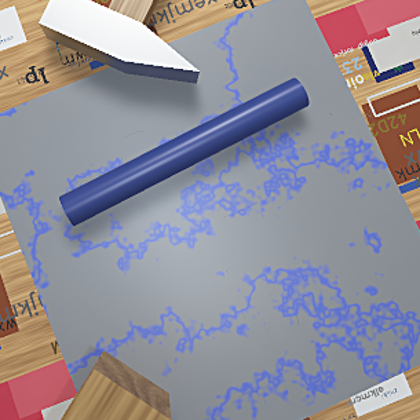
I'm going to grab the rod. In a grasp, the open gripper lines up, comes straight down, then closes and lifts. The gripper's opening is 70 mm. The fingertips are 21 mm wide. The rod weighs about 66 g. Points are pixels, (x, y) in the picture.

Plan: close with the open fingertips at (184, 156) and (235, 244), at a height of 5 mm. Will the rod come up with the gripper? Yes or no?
No
